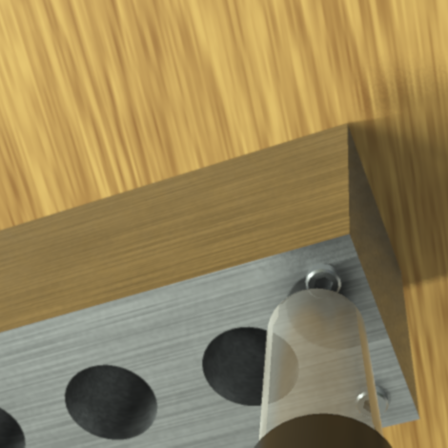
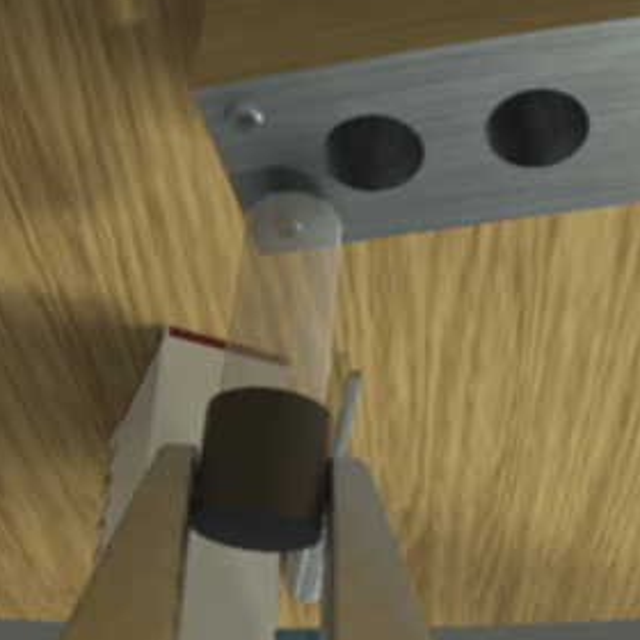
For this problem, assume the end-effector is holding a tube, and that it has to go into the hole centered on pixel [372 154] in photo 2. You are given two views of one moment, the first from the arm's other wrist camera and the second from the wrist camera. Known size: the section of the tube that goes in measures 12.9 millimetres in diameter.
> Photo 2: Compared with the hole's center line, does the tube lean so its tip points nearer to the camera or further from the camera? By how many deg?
8° nearer
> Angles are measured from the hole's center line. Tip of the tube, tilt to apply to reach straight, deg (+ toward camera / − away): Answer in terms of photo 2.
-8°
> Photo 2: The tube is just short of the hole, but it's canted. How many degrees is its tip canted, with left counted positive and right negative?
-4°
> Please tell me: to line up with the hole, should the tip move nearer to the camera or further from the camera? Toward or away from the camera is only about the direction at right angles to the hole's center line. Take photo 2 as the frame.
nearer
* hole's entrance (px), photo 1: [250, 367]
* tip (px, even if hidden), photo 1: [316, 330]
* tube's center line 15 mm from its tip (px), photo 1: [319, 395]
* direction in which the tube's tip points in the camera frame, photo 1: [0.02, -0.22, 0.97]
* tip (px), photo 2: [294, 218]
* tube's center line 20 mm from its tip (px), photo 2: [278, 345]
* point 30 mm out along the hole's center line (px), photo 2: [374, 333]
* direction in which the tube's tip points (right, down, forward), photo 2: [0.11, -0.86, 0.50]
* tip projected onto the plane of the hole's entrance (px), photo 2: [295, 198]
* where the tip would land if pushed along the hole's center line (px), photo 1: [317, 313]
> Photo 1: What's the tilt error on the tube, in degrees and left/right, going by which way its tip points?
2° left
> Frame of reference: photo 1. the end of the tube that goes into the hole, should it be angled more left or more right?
right
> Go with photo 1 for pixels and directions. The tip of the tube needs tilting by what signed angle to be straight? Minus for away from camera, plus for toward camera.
+9°
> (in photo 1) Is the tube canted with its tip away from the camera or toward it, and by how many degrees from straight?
Tip away from the camera, 9°
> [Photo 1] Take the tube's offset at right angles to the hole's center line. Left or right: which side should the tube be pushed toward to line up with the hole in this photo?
left
